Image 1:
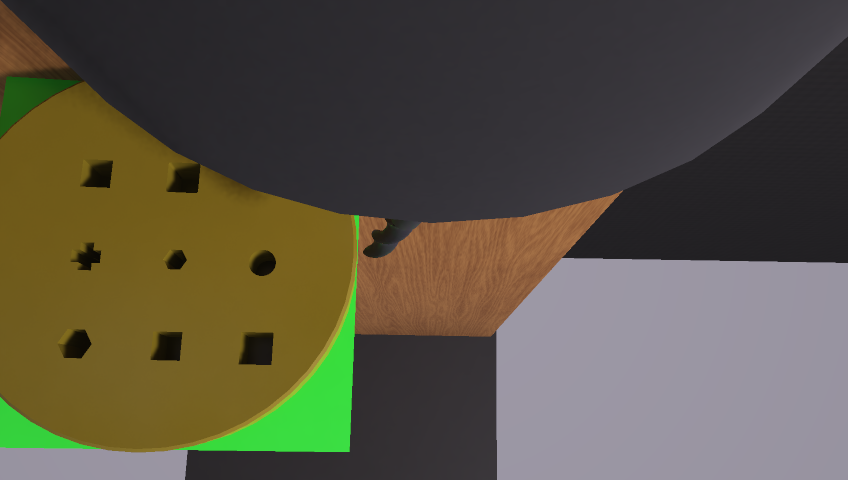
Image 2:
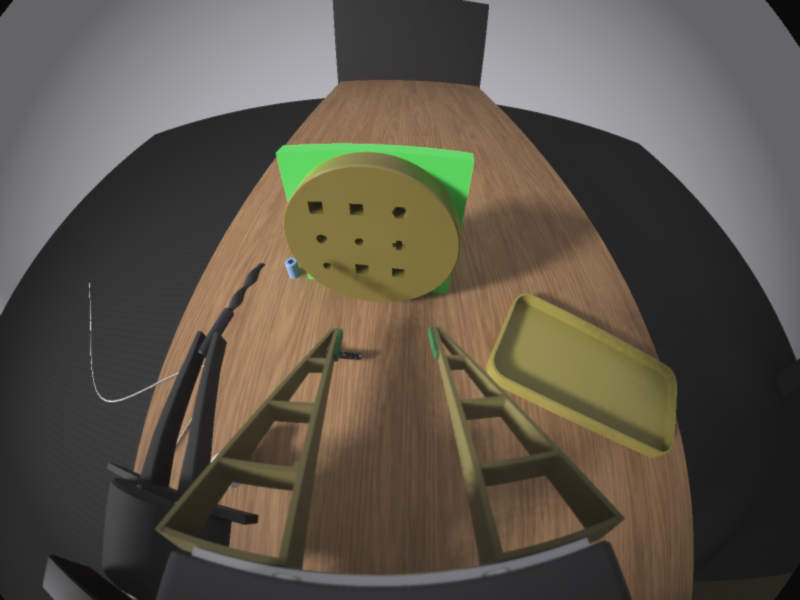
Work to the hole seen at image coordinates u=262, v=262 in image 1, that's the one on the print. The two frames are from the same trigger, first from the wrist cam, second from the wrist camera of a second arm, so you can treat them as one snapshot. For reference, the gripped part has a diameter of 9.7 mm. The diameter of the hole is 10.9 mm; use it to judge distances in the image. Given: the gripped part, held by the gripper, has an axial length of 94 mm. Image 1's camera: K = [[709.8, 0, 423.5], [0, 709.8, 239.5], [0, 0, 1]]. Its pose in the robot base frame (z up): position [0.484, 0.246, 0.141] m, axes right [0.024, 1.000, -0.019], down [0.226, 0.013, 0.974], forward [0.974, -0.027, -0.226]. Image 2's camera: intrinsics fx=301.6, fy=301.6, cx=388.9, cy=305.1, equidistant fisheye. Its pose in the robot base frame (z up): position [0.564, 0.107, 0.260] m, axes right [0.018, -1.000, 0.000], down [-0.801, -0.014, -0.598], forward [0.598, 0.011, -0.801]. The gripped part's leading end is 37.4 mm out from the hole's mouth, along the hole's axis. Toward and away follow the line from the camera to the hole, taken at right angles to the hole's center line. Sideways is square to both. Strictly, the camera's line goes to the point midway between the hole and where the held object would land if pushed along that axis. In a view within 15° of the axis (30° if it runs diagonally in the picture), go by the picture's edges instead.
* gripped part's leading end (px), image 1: (375, 249)
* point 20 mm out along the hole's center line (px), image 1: (256, 252)
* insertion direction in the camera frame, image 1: [-0.10, 0.22, 0.97]
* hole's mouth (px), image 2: (321, 239)
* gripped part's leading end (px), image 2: (261, 264)
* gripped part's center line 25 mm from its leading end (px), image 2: (246, 285)
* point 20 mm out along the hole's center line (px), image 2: (315, 254)
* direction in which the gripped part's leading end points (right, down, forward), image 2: [0.28, -0.76, 0.58]
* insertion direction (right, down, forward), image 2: [0.14, -0.79, 0.59]
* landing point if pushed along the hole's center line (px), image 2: (277, 236)
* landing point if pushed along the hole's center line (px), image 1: (372, 268)
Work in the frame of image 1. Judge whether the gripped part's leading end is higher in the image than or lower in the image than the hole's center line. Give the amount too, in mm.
1.3 mm lower
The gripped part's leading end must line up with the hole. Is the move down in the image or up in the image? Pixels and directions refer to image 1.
up
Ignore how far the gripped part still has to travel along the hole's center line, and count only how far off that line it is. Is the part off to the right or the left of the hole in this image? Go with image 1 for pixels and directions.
The right
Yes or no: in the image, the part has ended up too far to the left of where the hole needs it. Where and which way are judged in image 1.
No
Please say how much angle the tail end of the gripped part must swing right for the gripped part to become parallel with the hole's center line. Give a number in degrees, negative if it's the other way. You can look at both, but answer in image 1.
-8
